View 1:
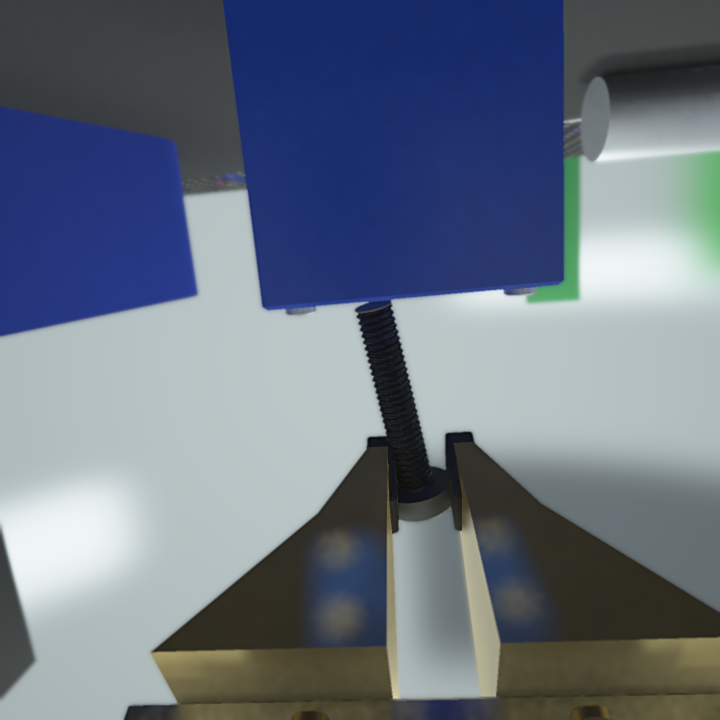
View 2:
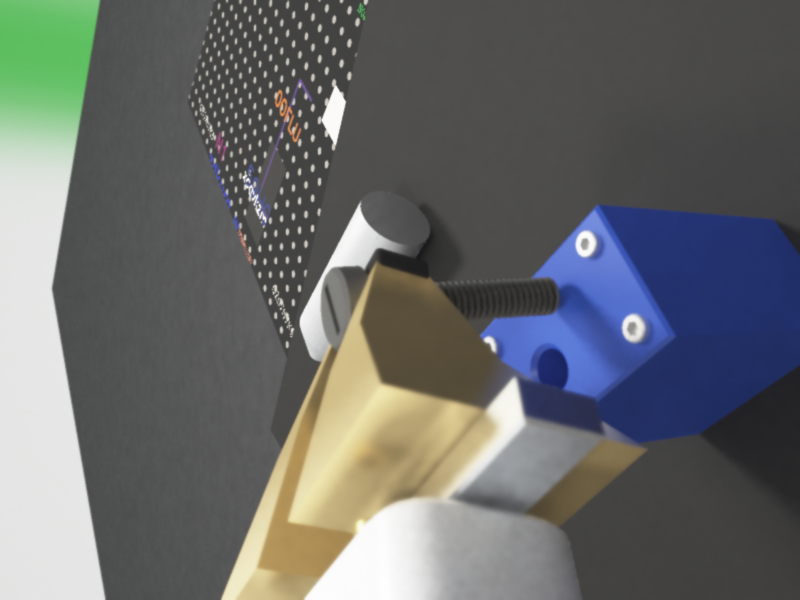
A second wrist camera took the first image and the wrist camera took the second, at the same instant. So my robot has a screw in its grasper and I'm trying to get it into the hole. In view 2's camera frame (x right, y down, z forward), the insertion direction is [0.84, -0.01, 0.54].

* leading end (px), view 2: (549, 295)
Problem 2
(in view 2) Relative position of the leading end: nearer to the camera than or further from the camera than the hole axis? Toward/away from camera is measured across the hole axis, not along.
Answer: nearer
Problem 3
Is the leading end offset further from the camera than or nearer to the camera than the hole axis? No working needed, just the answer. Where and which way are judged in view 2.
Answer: nearer
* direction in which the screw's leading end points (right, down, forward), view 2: [0.92, -0.05, 0.40]
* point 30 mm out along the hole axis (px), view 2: (429, 379)
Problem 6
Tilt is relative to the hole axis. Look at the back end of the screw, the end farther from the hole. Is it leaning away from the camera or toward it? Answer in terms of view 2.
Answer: Away
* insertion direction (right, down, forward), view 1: [-0.08, -0.97, -0.22]
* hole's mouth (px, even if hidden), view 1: (440, 288)
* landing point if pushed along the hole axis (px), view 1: (371, 288)
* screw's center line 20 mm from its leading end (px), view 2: (461, 301)
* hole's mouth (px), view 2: (548, 370)
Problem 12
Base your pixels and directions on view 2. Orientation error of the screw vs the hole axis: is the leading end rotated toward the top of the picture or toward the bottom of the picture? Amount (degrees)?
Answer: 2 degrees up
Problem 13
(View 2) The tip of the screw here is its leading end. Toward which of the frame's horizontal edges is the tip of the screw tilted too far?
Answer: Toward the top edge
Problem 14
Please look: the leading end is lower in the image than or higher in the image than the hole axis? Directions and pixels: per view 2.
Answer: higher
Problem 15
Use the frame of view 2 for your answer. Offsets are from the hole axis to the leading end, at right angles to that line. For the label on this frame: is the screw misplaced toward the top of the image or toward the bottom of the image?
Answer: Top
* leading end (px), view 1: (372, 304)
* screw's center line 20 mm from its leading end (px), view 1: (395, 396)
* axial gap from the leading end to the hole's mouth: 3.1 mm
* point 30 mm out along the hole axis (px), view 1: (449, 445)
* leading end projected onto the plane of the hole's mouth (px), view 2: (560, 295)
